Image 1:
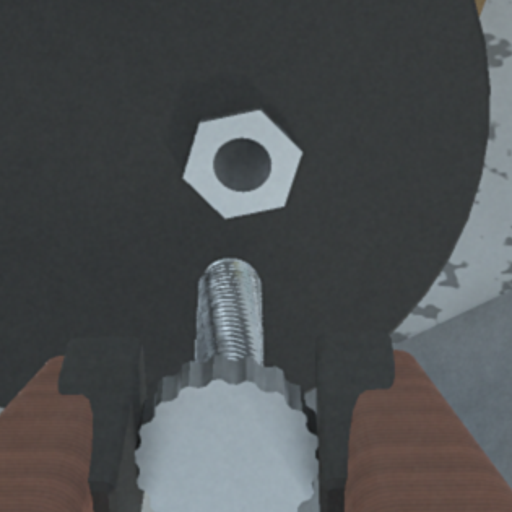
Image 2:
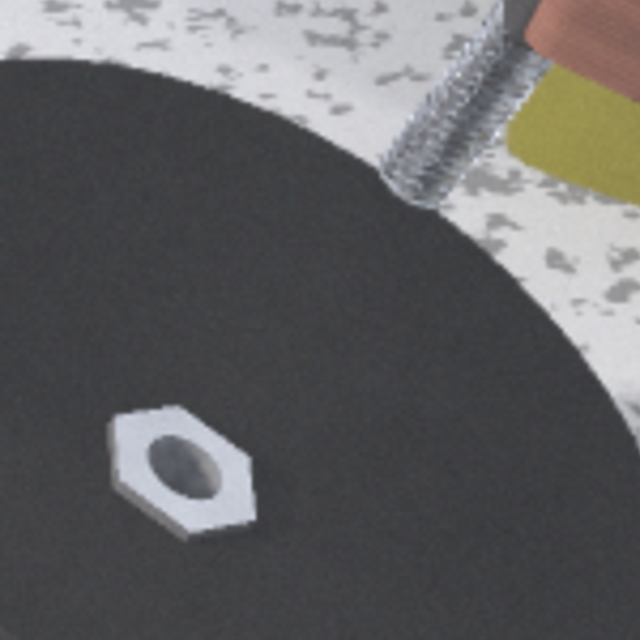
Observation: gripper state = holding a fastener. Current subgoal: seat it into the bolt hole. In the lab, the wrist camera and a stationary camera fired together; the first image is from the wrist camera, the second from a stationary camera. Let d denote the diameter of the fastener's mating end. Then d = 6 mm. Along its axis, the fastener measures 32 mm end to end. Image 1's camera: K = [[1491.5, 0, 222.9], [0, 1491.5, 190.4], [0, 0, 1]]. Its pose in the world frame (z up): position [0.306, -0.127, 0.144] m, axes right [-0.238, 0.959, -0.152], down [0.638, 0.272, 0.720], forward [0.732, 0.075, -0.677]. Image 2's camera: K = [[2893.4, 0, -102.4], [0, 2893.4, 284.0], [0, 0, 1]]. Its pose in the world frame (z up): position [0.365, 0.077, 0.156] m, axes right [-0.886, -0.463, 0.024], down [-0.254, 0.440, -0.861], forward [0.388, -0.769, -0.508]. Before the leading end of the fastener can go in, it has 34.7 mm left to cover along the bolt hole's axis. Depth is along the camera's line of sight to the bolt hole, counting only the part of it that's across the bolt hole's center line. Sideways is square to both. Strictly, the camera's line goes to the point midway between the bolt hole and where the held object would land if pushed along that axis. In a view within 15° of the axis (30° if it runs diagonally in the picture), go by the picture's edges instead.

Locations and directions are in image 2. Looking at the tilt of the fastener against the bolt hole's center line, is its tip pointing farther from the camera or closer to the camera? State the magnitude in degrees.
farther, 1°

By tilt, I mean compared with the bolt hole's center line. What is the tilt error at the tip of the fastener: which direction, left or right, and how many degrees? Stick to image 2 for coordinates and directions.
Left, 2°

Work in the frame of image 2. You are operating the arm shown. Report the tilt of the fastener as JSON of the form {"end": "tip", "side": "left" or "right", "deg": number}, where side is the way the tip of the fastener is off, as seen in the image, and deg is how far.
{"end": "tip", "side": "left", "deg": 2}

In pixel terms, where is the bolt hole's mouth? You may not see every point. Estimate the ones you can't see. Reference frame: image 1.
(242,165)

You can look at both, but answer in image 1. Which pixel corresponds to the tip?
(230,284)

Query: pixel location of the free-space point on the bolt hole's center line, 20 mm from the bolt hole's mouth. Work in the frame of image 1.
(237,236)

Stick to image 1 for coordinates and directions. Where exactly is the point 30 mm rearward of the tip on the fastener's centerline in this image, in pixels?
(227,448)

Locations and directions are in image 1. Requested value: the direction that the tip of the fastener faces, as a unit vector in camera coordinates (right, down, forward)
[0.01, -0.37, 0.93]

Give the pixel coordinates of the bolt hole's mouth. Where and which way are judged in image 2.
(184,467)

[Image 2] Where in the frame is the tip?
(411,181)

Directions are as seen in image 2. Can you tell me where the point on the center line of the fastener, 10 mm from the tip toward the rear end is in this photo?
(482,89)

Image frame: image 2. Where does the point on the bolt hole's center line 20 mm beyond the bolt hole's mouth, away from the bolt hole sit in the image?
(299,304)

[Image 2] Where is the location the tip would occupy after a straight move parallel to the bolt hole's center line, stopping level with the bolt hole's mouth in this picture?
(202,474)

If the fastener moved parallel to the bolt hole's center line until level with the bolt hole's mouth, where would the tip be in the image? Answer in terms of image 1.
(240,152)
